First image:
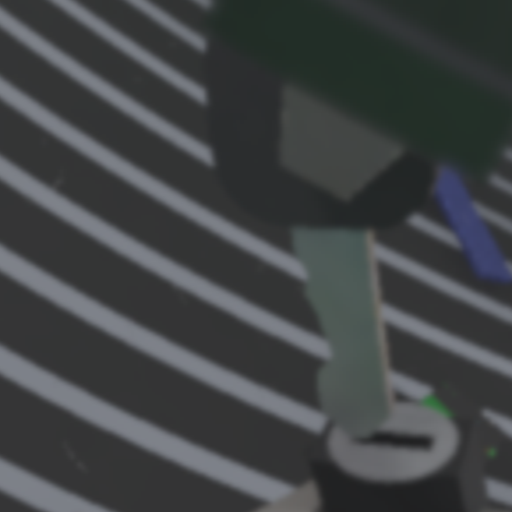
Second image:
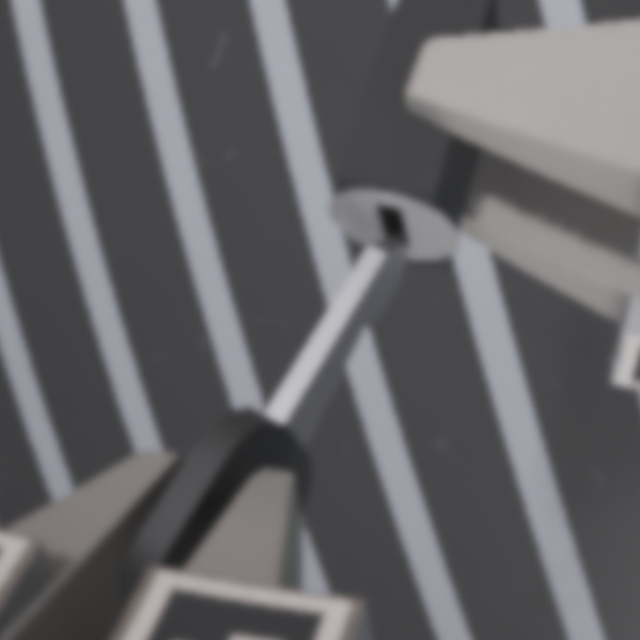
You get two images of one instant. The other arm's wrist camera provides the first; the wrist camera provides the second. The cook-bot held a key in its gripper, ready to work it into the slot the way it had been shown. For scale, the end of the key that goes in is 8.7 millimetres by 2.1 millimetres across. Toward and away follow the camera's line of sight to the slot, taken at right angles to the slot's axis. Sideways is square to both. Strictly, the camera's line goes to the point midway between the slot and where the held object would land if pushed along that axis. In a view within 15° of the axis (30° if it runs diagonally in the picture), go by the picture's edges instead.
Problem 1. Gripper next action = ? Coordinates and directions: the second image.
Tilt the key's back end 13° right and 6° towards the camera, pivoting on its tip. Twist it 2° clockwise, as seen from its back end. Shift the key 0.9 mm left and 3.7 mm towards the camera. Then slide it straight in.
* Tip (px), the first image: [360, 433]
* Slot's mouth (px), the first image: [392, 439]
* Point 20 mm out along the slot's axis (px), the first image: [365, 297]
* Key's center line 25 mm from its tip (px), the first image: [331, 228]
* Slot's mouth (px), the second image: [393, 226]
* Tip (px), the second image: [397, 245]
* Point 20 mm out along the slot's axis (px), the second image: [345, 387]
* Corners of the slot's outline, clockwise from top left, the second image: [375, 202], [401, 207], [411, 248], [386, 243]
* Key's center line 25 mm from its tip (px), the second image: [286, 430]
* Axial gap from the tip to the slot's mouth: 0.4 mm
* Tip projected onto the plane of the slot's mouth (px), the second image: [398, 242]
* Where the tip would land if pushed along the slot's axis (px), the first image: [360, 436]
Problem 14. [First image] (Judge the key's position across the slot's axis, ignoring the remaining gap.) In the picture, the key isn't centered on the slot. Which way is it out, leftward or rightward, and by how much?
Leftward, 3.5 mm
